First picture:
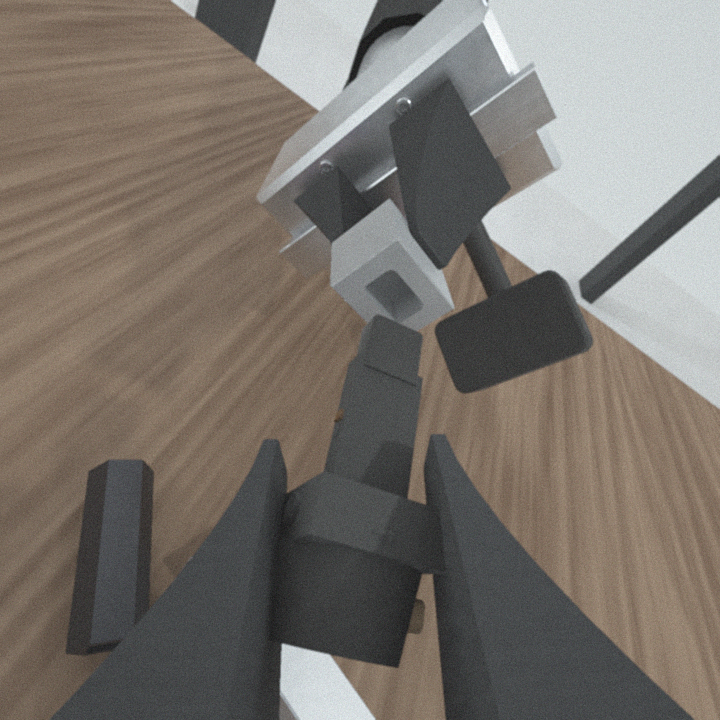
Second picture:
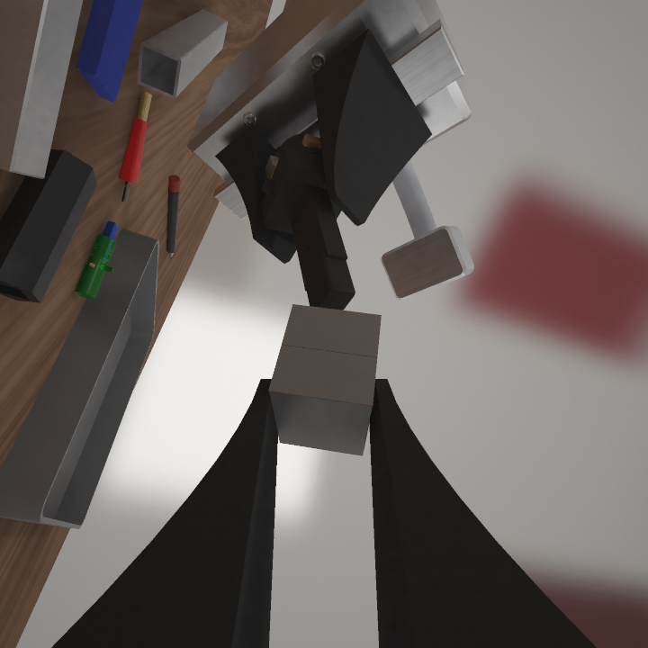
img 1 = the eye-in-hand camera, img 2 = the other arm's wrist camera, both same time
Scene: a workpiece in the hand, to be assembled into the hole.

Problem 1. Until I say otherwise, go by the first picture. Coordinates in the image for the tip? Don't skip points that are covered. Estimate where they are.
(392, 331)
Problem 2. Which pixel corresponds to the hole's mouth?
(394, 298)
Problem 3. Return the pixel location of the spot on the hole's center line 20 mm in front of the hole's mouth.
(402, 347)
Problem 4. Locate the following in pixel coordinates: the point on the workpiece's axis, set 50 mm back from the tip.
(353, 547)
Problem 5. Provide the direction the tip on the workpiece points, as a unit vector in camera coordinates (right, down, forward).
[0.18, -0.83, 0.52]
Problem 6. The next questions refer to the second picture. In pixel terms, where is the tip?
(333, 305)
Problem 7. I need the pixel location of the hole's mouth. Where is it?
(335, 341)
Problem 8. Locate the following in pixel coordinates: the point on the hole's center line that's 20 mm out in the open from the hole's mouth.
(345, 287)
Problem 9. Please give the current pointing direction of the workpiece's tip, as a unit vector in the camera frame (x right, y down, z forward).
[0.19, 0.82, -0.55]
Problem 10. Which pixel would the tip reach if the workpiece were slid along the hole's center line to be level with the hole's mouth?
(327, 338)
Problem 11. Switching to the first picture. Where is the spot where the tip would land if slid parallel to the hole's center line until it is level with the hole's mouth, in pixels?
(389, 304)
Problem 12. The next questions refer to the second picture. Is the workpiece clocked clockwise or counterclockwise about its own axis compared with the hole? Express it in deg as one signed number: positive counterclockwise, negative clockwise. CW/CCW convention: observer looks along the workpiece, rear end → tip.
25
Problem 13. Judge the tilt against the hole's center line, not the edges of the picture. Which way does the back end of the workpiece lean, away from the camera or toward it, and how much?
Toward the camera, 3 degrees.
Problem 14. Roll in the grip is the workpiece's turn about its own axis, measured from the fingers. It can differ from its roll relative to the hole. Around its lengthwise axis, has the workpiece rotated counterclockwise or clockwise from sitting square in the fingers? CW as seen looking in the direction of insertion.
Clockwise
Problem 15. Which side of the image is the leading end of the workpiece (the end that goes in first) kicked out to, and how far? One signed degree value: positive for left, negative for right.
-20°
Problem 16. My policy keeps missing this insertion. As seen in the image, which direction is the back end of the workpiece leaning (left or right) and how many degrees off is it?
Left, 20 degrees
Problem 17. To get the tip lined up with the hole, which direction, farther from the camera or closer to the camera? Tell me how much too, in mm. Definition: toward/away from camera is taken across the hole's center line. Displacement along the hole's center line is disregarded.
Farther, 0.6 mm
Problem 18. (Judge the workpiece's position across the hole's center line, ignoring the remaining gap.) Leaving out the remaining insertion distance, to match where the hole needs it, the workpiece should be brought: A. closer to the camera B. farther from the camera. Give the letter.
B
